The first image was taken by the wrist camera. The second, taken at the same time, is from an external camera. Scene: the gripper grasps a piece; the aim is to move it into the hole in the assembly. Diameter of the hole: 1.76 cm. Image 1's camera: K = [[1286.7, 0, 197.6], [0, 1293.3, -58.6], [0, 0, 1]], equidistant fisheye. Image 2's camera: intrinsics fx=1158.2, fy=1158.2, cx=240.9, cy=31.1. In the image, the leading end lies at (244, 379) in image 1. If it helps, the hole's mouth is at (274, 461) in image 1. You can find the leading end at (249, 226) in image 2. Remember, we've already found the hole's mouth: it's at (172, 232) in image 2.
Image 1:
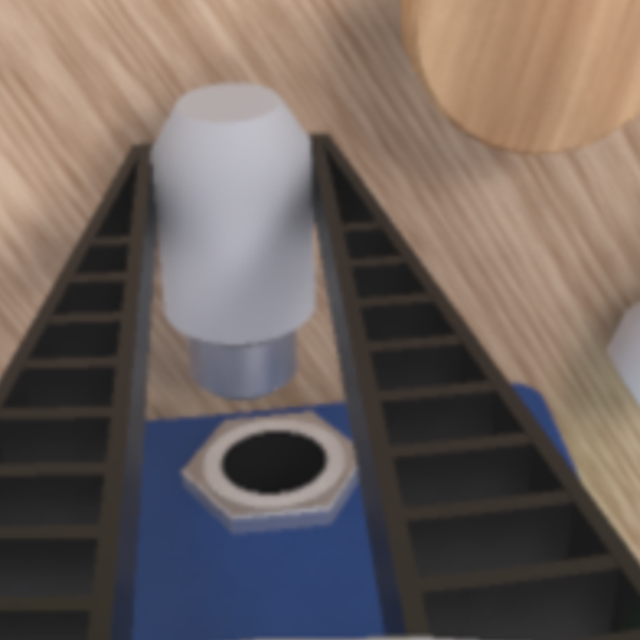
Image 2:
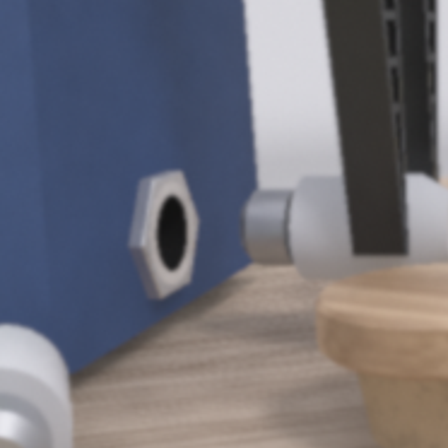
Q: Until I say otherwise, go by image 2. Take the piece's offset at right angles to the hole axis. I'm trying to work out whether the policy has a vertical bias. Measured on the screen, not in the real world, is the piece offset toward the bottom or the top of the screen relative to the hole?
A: Top
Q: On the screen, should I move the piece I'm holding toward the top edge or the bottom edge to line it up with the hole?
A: bottom
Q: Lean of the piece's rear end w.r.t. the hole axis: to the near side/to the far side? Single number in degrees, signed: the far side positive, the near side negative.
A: -1
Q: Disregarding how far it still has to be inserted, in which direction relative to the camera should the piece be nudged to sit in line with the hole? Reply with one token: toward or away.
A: toward
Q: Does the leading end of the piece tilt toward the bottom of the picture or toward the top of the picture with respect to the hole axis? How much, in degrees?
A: Up, 1 deg
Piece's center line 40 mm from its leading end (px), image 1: (231, 147)
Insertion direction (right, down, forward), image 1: [0.09, 0.96, 0.26]
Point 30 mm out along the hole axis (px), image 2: (296, 232)
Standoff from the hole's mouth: 18 mm
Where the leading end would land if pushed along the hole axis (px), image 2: (179, 227)
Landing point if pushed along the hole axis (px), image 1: (251, 465)
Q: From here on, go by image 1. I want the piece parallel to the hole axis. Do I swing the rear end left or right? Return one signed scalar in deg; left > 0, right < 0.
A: 1
